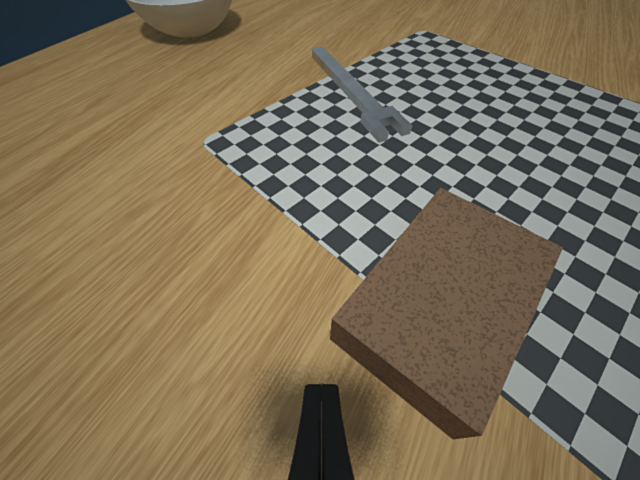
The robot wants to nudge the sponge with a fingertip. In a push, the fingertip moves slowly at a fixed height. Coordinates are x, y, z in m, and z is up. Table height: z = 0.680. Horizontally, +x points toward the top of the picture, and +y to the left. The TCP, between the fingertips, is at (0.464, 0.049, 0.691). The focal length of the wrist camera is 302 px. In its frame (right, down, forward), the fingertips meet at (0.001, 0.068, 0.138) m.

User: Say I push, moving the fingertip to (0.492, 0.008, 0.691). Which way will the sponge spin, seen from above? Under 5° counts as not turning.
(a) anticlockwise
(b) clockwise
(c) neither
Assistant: c

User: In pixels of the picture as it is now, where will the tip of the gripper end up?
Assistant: (400, 326)

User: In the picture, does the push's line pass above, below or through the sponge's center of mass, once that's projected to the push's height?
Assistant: Through it

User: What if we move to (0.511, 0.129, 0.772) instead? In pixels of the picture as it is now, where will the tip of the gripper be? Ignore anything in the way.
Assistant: (78, 187)
